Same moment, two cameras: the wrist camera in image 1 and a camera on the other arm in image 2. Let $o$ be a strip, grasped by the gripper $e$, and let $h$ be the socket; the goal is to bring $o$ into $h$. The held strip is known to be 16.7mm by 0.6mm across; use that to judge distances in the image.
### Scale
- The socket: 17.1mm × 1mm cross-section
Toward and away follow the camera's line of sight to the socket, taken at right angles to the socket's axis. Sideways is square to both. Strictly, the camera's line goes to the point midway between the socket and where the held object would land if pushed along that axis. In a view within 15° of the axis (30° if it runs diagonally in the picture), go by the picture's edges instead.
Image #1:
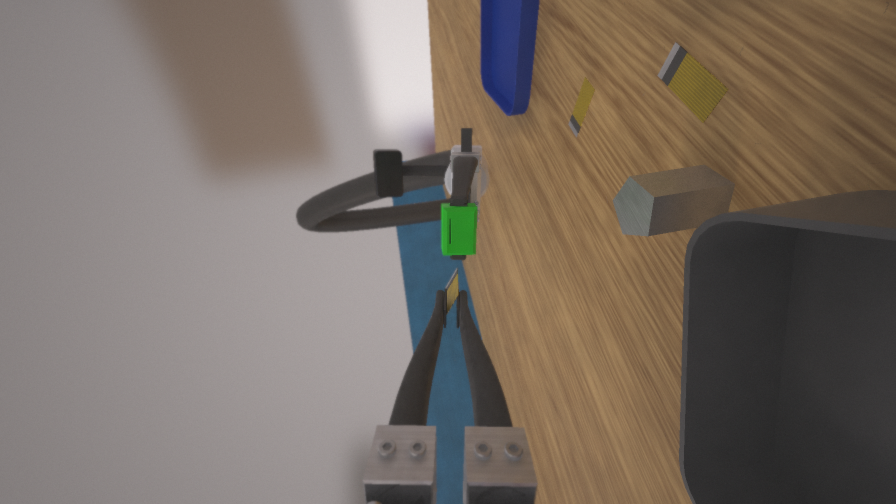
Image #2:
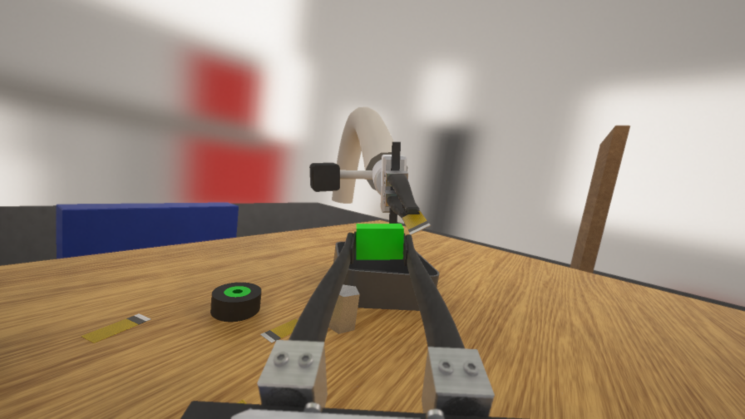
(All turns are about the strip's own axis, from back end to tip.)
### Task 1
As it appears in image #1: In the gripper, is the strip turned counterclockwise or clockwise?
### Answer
clockwise
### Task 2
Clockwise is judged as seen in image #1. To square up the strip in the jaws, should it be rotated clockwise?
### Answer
no
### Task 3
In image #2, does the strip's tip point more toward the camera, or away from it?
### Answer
toward
